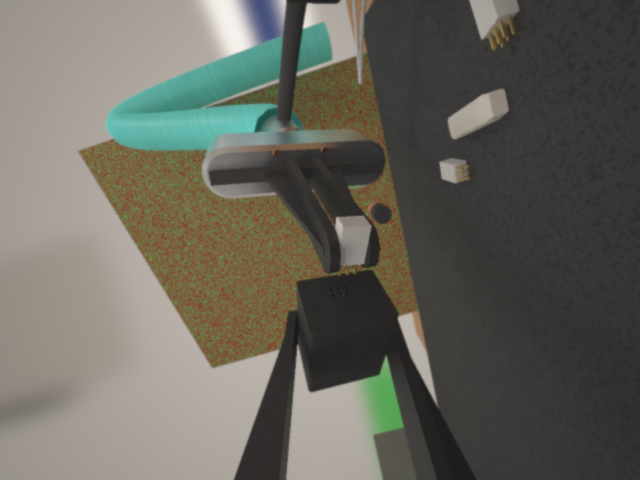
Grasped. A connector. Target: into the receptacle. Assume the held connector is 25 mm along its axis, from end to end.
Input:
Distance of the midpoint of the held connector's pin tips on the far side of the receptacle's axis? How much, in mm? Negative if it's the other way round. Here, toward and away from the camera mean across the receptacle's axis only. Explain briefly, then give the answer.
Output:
Tip at (345, 271), receptacle at (339, 290)
Gap along the axis ≈ 12.9 mm
Pushed straight in, it lands at (343, 291)
Its miss has a component of 0.6 px towards the camera
Scale that way ≈ 1.6 px/mm
Offset = 0.6 / 1.6 = 0.4 mm
Final answer: -0.4

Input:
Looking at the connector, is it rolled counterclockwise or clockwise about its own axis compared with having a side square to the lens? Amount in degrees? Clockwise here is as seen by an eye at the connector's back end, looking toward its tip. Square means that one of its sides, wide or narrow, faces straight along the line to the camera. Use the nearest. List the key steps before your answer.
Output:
Across its tip, its midline runs from (337, 272) to (354, 270)
Square to the camera, that would run from (336, 269) to (355, 273)
So it's rolled about 24° counterclockwise
Final answer: Counterclockwise, 24 deg

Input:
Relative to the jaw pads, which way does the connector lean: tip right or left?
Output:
Left

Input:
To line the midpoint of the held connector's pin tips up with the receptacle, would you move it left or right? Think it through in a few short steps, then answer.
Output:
Tip at (345, 271), receptacle at (339, 290)
Gap along the axis ≈ 12.9 mm
Pushed straight in, it lands at (343, 291)
Its miss has a component of 3.5 px right
Scale that way ≈ 2.16 px/mm
Offset = 3.5 / 2.16 = 1.6 mm
Final answer: Left

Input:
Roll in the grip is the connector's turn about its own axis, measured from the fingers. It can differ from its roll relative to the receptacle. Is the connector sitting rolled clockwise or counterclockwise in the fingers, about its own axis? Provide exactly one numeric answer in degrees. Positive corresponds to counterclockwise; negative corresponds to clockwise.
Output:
0

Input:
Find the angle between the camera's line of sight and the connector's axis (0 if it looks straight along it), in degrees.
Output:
51 deg

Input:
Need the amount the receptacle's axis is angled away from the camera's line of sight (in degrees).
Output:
43 deg

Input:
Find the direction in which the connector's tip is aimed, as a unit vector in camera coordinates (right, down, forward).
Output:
[-0.07, 0.83, 0.55]

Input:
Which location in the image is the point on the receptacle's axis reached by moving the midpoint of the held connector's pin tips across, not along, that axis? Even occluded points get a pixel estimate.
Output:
(342, 270)
